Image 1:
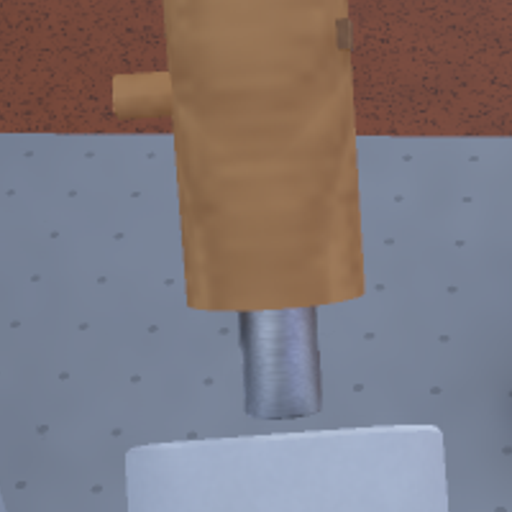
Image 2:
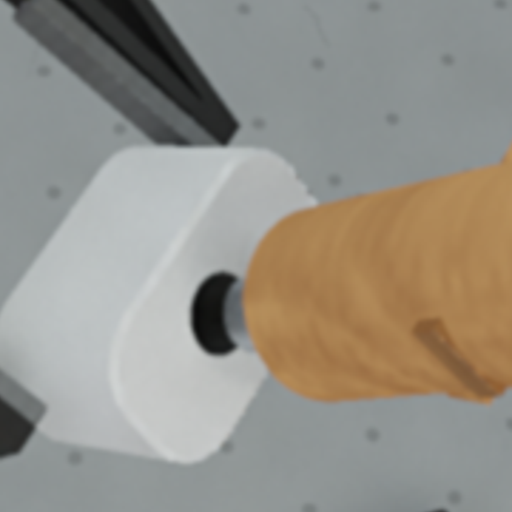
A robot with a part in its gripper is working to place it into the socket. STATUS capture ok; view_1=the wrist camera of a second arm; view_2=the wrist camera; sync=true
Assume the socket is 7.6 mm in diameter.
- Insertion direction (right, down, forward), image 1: [0.07, 0.99, -0.09]
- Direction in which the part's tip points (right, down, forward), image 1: [0.07, 0.98, 0.17]
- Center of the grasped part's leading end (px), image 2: (257, 314)

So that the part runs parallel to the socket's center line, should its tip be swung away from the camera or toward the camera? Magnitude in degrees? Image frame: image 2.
Toward, 13 deg

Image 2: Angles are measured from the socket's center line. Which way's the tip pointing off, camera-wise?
Away from the camera.
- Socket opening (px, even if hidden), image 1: (298, 438)
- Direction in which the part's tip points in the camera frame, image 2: [-0.63, 0.06, 0.77]
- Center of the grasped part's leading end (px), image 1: (284, 411)
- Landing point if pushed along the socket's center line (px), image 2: (236, 312)
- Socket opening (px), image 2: (220, 314)
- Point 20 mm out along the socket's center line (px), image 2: (396, 331)
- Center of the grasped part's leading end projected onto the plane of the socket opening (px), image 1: (286, 440)
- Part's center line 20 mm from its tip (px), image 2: (396, 293)
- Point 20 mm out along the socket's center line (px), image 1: (283, 222)

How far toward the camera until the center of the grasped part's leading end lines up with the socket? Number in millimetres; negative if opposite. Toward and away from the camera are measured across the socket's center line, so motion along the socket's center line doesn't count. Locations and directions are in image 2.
1.9

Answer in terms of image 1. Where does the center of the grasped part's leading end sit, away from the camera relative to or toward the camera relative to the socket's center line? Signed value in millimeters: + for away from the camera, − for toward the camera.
1.5

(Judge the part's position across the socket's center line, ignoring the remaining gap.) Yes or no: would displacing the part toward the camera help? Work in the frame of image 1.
Yes

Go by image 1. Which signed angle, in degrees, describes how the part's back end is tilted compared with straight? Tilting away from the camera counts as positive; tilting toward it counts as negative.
-15°

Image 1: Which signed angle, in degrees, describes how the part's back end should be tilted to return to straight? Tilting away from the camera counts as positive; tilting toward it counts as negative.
+15°
